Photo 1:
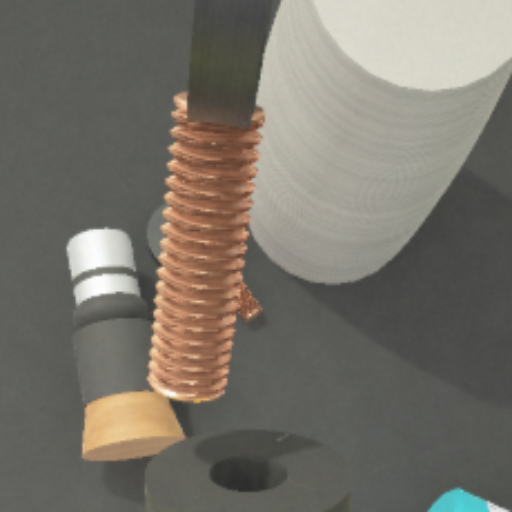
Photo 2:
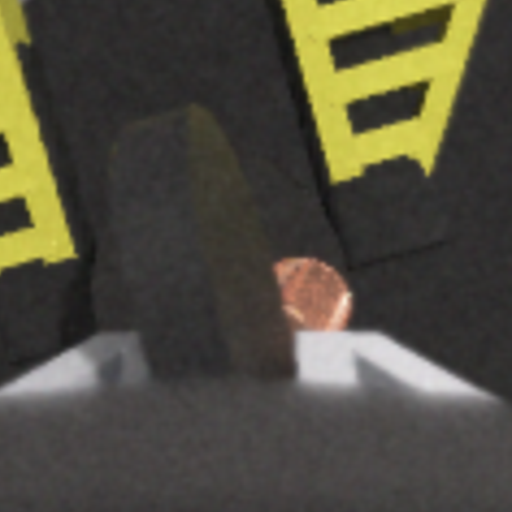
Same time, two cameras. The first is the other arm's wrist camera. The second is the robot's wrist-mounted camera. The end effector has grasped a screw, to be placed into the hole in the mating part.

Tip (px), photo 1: (186, 386)
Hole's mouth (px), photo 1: (248, 473)
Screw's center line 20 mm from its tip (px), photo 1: (212, 166)
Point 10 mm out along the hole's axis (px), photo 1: (249, 379)
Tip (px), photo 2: (301, 305)
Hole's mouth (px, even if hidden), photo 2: (220, 289)
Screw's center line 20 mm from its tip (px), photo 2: (270, 344)
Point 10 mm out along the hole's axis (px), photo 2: (219, 304)
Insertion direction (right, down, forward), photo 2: [-0.01, -0.17, 0.99]
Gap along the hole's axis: 8.6 mm
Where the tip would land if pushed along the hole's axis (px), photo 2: (297, 292)
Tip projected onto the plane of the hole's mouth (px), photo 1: (189, 464)

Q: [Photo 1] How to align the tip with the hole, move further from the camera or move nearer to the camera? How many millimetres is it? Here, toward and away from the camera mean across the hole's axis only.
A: Nearer, 2.1 mm

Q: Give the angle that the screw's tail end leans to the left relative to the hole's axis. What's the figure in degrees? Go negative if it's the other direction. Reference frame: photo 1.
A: -8.4

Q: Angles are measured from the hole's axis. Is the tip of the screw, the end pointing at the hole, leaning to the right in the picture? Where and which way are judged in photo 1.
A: No

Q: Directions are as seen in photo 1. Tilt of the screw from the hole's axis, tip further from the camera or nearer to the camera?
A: Further
